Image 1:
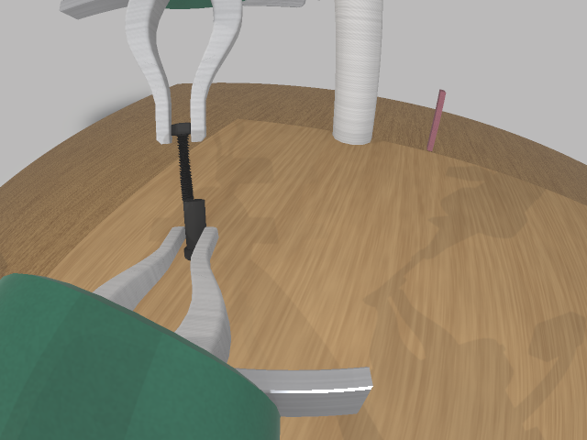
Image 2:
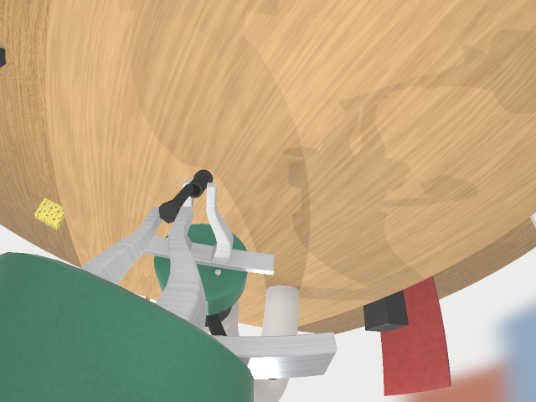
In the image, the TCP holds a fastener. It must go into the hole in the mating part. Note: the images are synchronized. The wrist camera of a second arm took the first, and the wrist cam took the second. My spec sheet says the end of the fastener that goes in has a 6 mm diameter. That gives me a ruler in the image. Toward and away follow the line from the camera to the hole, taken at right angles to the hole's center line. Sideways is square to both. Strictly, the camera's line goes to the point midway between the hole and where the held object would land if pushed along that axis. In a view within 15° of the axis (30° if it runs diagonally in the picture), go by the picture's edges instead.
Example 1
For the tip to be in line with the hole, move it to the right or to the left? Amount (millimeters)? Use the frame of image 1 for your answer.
2.7 mm right

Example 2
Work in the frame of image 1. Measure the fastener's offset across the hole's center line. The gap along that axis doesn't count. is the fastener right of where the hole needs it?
no

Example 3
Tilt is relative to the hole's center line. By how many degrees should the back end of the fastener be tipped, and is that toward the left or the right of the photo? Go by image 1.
3.2°, toward the right.

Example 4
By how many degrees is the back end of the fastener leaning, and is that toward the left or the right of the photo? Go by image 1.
3.2°, toward the left.

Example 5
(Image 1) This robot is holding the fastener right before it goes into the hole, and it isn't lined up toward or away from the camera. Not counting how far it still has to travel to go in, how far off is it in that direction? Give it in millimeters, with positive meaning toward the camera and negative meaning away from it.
-1.9 mm
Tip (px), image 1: (188, 199)
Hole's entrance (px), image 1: (193, 200)
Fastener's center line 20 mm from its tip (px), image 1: (184, 155)
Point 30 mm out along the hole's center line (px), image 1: (192, 133)
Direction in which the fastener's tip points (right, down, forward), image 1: [0.03, 0.96, 0.26]
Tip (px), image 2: (189, 188)
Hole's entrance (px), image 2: (194, 190)
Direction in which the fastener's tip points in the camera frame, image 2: [0.02, -0.40, 0.92]
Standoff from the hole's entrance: 0.4 mm
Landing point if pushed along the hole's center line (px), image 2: (189, 188)
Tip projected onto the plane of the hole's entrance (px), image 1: (188, 200)
